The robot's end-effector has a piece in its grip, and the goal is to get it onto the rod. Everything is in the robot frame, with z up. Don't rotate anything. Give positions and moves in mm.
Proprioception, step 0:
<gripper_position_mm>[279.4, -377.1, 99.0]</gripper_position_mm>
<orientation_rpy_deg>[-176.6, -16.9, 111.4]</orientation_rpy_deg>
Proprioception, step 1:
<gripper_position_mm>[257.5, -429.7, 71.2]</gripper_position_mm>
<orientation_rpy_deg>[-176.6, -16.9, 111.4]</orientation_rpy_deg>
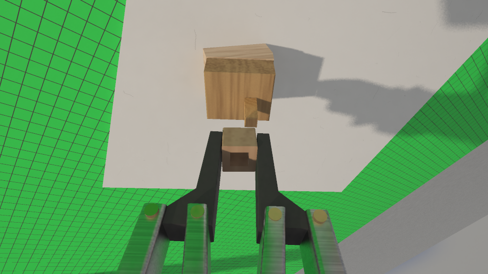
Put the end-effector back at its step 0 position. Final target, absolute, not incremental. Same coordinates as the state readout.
[279.4, -377.1, 99.0]
